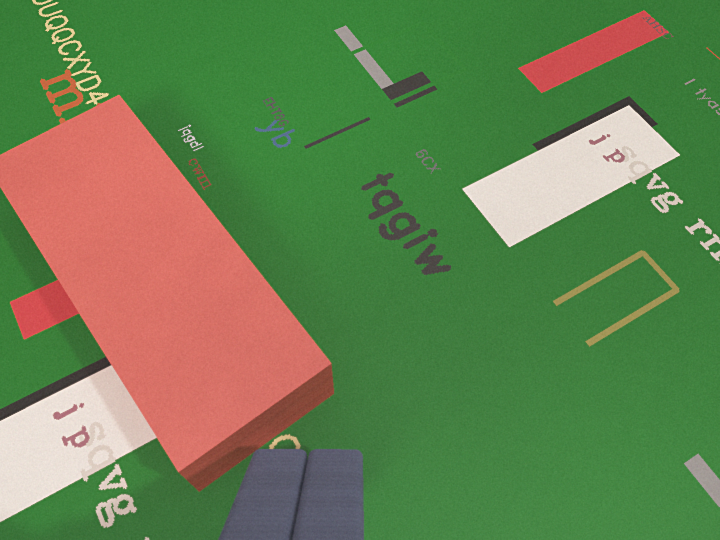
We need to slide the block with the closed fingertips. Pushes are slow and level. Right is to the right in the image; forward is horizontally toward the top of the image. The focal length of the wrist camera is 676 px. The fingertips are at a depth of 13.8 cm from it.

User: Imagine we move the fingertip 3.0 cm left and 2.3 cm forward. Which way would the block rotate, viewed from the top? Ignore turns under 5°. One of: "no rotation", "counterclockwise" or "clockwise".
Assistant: clockwise

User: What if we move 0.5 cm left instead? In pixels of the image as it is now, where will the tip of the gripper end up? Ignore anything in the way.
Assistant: (283, 488)
